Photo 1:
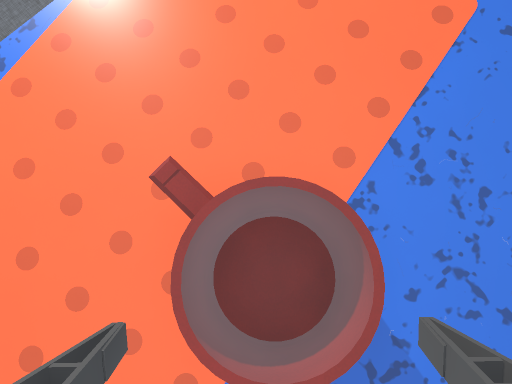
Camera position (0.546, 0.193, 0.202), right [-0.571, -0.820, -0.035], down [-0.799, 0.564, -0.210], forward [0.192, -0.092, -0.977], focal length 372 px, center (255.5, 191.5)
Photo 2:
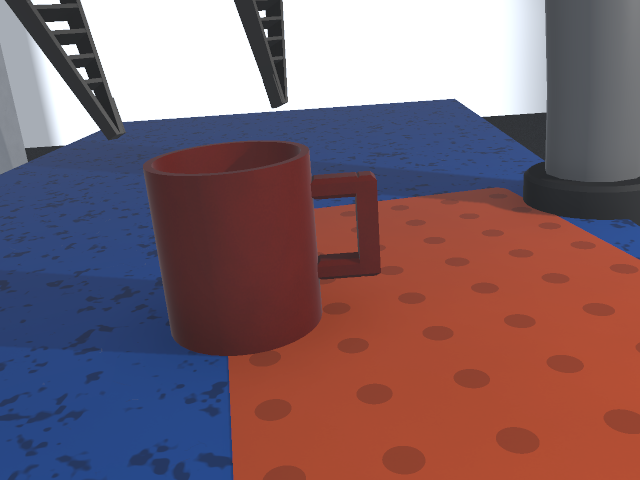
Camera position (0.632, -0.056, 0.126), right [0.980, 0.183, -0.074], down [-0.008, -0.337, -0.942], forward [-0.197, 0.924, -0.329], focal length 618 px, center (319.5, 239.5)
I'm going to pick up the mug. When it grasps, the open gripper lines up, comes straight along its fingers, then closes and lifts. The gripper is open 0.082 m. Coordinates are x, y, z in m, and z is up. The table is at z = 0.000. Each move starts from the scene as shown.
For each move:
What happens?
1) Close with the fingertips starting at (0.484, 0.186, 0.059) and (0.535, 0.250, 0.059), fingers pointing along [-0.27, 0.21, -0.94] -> It slips out as the fingers close.
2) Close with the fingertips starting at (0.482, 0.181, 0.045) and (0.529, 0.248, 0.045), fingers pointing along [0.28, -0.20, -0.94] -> The fingers miss it, and close on air.
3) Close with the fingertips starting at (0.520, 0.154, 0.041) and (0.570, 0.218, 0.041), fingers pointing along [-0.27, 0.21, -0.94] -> It's held firmly, and lifts cleanly.
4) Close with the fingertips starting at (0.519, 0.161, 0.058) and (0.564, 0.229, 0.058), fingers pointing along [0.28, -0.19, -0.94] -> It's held firmly, and lifts cleanly.
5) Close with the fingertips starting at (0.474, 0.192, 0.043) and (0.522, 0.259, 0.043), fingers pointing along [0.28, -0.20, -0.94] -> The fingers miss it, and close on air.
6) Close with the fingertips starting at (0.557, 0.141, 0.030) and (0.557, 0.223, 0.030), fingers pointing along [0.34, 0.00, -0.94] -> A finger hits the mug on the way in.
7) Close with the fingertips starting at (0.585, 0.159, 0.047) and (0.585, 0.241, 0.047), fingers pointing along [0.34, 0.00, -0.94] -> It's held firmly, and lifts cleanly.
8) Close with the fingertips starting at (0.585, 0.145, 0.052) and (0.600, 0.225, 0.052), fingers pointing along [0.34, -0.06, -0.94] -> It's held firmly, and lifts cleanly.
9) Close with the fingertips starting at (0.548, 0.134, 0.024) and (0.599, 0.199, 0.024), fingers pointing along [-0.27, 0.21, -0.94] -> A finger hits the mug on the way in.
